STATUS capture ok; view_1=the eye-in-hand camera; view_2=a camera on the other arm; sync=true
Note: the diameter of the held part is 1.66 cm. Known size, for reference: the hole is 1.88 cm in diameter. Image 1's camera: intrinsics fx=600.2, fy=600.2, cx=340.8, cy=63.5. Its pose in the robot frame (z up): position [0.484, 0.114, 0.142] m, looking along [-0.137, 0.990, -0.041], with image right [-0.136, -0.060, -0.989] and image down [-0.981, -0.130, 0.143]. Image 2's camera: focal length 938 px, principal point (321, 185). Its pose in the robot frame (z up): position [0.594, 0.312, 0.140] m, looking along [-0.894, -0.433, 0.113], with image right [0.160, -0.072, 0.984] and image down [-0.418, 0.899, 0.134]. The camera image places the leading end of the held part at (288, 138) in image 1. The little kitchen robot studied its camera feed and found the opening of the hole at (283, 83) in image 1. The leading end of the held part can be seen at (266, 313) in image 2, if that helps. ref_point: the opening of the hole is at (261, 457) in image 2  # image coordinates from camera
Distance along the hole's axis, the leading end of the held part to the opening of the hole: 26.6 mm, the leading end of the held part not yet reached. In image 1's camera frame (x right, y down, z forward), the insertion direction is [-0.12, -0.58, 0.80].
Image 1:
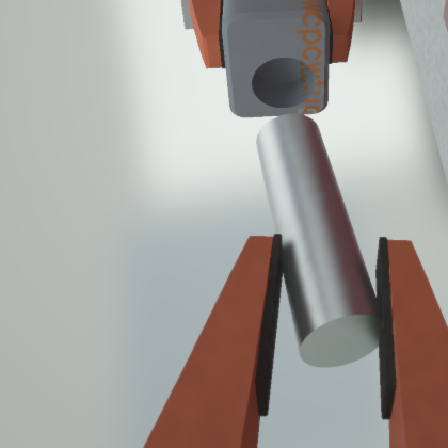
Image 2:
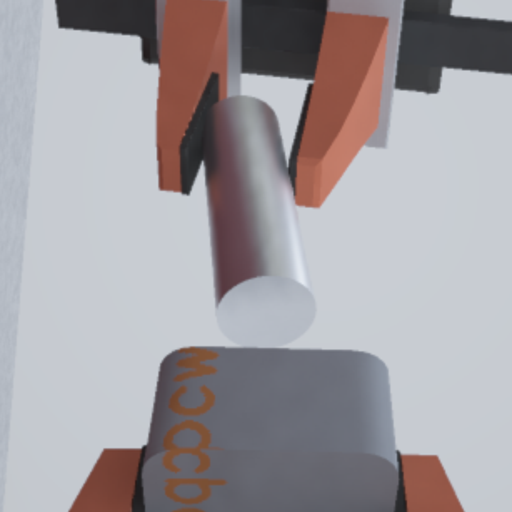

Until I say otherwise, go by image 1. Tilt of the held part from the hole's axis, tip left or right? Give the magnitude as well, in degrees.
8 degrees left
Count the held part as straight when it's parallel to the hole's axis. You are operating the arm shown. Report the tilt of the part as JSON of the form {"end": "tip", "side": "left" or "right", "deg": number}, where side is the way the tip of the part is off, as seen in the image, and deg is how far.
{"end": "tip", "side": "left", "deg": 8}
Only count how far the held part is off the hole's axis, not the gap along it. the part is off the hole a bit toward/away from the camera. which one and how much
toward, 2.6 mm
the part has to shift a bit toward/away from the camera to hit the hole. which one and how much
away, 2.6 mm
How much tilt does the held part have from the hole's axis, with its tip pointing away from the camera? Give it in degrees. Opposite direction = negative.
0
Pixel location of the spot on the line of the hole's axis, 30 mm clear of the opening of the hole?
(288, 155)
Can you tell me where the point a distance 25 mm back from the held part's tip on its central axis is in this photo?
(308, 213)
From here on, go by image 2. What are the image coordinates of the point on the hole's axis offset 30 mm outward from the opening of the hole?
(267, 310)
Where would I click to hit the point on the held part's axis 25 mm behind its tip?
(253, 219)
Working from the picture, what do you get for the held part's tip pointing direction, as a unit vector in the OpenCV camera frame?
[0.15, 0.59, -0.79]
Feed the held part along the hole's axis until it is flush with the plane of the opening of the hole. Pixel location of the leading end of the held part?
(260, 445)
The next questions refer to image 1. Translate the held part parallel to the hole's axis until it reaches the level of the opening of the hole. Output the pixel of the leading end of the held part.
(283, 76)
